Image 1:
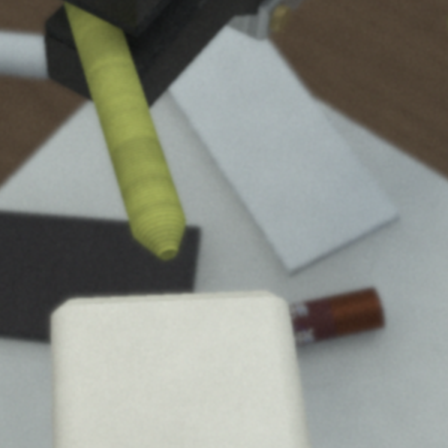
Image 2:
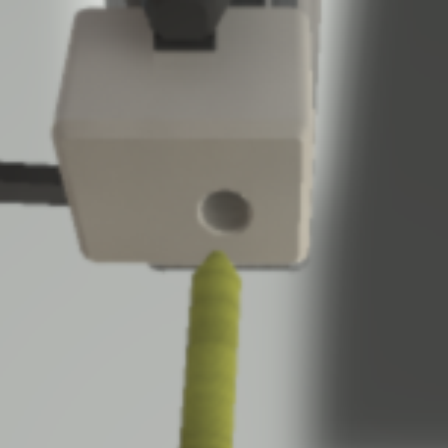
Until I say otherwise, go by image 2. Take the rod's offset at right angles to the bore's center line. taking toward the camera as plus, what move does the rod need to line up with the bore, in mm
-2.4 mm
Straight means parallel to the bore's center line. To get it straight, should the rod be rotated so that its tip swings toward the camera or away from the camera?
Away from the camera
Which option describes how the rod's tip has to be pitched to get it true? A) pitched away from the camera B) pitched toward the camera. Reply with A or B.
A
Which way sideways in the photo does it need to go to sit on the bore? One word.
right
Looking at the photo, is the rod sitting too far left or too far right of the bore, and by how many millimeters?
Too far left, 0.7 mm
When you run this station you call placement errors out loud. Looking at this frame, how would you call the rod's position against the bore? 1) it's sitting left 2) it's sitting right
1
